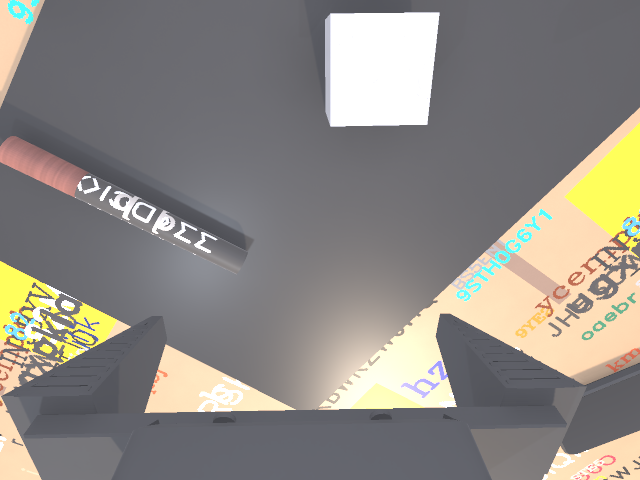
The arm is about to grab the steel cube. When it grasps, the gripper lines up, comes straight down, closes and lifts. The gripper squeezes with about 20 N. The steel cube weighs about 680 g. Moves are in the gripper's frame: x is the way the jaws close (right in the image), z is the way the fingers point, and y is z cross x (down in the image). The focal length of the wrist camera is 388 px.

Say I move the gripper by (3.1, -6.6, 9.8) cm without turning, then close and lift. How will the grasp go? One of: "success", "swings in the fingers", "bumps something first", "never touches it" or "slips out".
success

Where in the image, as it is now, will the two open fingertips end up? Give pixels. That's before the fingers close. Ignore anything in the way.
(271, 91) and (459, 94)

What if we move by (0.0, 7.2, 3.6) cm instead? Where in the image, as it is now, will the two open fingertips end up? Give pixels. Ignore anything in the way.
(210, 394) and (394, 391)

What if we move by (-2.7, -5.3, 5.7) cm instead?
(122, 134) and (351, 137)

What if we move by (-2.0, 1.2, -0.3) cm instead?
(108, 360) and (379, 356)

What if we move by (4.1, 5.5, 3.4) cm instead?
(291, 371) and (481, 368)
